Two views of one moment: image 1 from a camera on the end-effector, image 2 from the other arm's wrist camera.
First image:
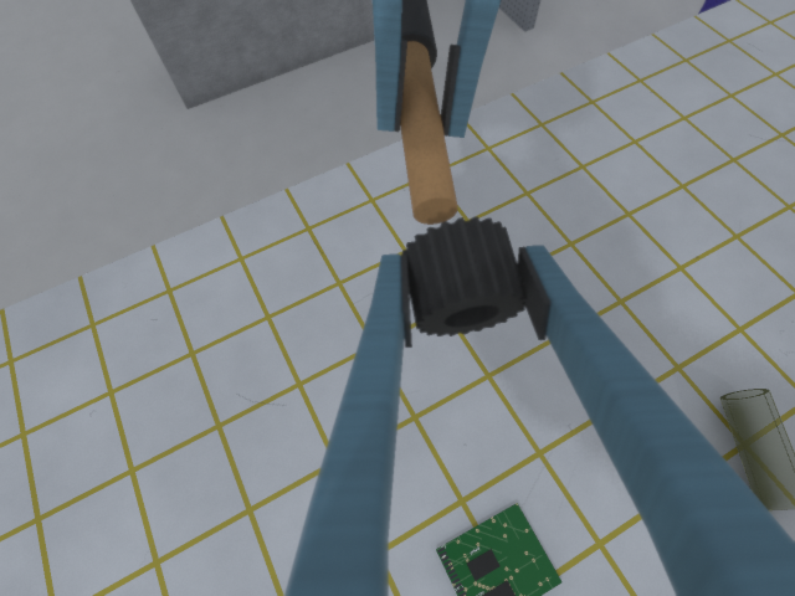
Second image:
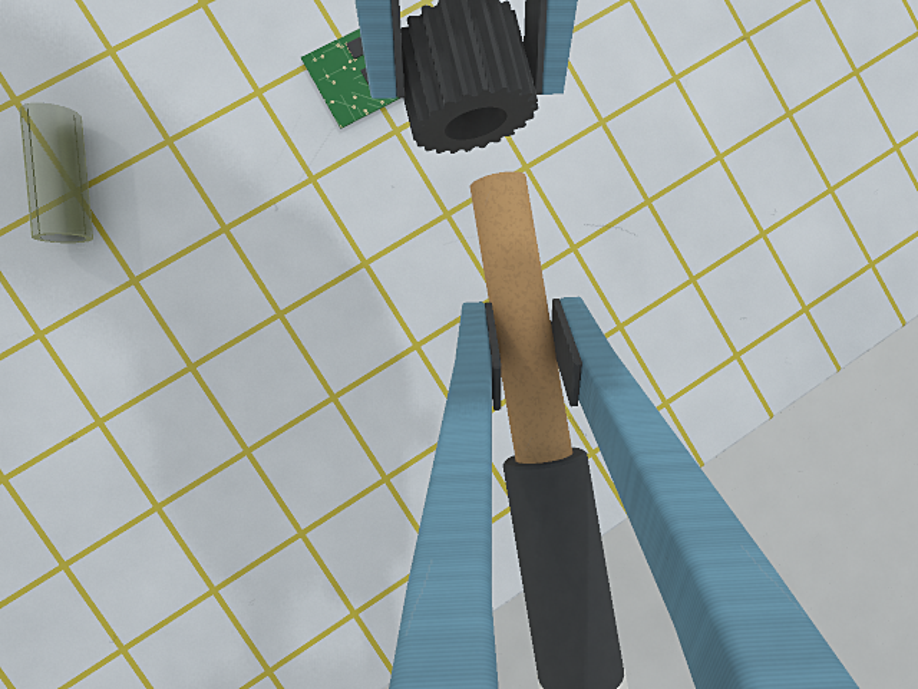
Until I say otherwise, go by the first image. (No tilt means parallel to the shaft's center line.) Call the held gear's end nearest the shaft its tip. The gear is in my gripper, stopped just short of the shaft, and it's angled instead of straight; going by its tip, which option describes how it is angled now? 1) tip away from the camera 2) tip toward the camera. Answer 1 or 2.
2

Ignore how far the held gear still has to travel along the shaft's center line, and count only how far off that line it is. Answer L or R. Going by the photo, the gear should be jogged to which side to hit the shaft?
L

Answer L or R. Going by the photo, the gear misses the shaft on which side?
R

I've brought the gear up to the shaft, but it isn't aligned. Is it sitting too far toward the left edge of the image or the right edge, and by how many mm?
The right edge, 3.5 mm

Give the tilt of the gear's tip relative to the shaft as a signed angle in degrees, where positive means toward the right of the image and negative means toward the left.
-4°

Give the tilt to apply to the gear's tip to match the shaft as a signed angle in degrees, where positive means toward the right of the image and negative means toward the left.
+4°

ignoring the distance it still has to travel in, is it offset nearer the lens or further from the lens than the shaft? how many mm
nearer the lens, 1.2 mm

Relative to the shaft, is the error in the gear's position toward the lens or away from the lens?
Toward the lens
